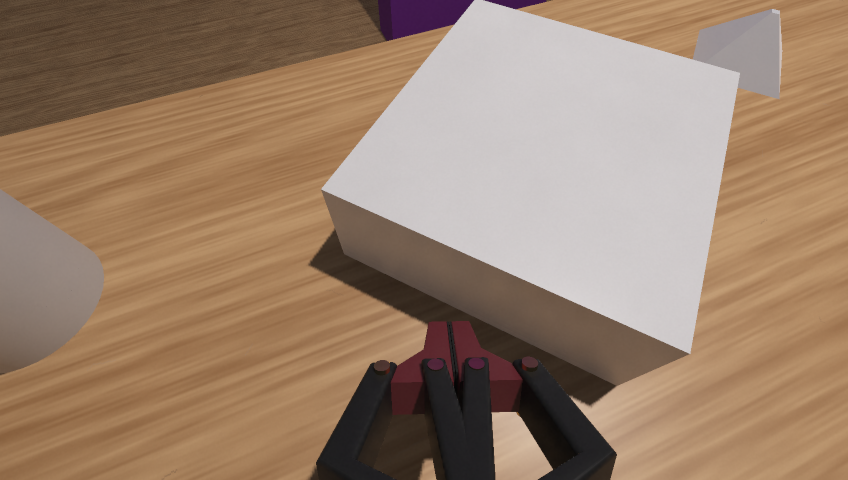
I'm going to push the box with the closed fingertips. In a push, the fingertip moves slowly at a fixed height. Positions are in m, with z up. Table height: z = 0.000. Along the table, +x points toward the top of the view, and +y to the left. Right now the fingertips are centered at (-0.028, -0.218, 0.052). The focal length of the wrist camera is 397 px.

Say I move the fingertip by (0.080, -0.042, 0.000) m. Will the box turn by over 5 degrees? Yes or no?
No

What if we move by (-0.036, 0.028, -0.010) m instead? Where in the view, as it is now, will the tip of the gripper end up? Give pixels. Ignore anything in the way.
(363, 454)

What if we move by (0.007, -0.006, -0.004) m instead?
(463, 319)

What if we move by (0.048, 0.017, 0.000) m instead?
(403, 219)

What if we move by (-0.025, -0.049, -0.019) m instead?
(584, 419)
